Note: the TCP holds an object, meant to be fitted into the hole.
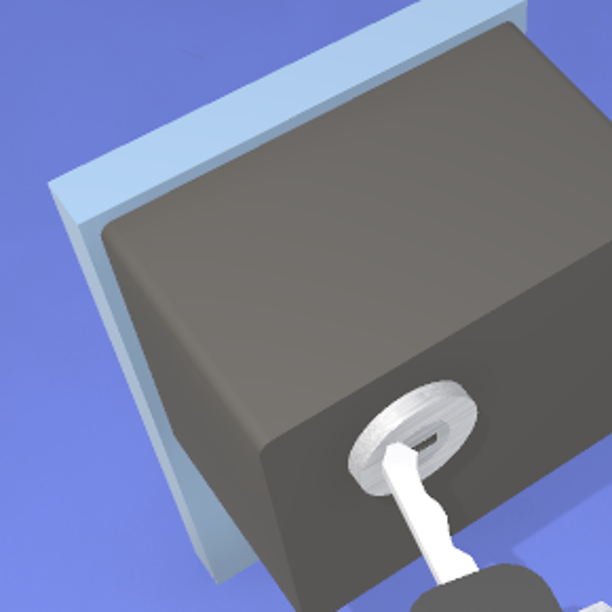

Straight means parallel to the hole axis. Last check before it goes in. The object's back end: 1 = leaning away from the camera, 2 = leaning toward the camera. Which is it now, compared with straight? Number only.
2
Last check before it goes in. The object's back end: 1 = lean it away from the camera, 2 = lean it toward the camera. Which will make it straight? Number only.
1
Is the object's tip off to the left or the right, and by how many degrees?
The right, 9°
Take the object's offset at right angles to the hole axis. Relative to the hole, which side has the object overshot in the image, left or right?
Left
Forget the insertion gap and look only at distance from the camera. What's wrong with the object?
Too close to the camera.
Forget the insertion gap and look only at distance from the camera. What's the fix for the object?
Move it away from the camera.
